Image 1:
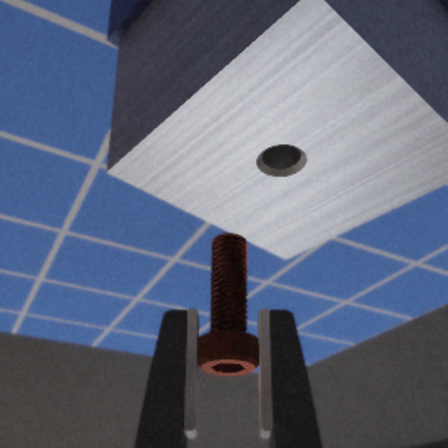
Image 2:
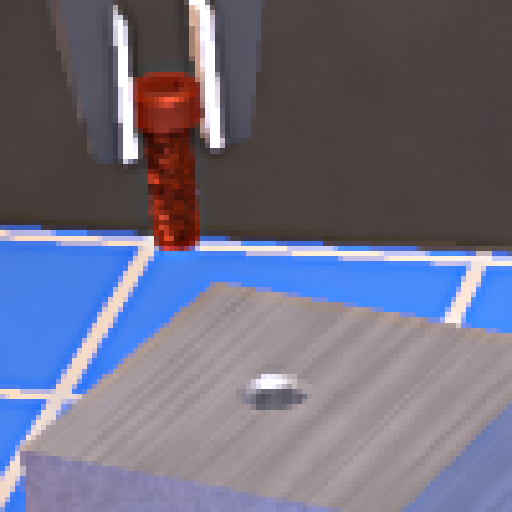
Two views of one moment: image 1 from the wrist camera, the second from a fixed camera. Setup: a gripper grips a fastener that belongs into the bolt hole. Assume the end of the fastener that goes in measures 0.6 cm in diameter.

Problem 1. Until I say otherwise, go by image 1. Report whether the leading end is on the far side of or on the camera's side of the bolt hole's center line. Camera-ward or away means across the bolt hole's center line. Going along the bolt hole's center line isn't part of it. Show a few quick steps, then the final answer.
Image 1: leading end at (229, 241), bolt hole at (281, 161)
Image 2: leading end at (177, 242), bolt hole at (274, 392)
Let g be the gap along the axis, d the offset away from image 1's camera, and s the offset to the right in image 1
s ≈ -9.3 mm
In image 1 it looks 11.9 mm out along the axis: 0.79 g + 0.61 d + 0.03 s = 11.9
In image 2 it looks 19.6 mm out along the axis: 0.89 g - 0.44 d + 0.13 s = 19.6
Solving: g = 20.3 mm, d = -6.3 mm
So: camera's side
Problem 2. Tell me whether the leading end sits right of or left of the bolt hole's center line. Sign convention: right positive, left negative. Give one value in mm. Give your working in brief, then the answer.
Leading end at (229, 241), bolt hole at (281, 161)
Gap along the axis ≈ 20.3 mm
Pushed straight in, it lands at (229, 140)
Its miss has a component of 51.6 px left
Scale that way ≈ 5.54 px/mm
Offset = 51.6 / 5.54 = 9.3 mm
So: -9.3
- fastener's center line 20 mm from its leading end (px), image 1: (228, 358)
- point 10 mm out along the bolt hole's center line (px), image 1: (283, 207)
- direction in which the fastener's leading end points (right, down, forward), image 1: [0.01, -0.93, 0.36]
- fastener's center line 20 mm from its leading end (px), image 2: (164, 96)
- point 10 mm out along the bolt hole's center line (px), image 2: (269, 321)
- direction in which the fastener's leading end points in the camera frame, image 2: [0.00, 0.88, 0.47]
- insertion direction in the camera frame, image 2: [-0.01, 0.88, 0.47]
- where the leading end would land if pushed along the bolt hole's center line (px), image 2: (188, 386)
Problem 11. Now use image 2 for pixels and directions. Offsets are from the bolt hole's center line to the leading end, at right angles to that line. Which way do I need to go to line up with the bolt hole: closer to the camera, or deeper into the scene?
Closer to the camera.
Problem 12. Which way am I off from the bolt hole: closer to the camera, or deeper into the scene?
Deeper into the scene.
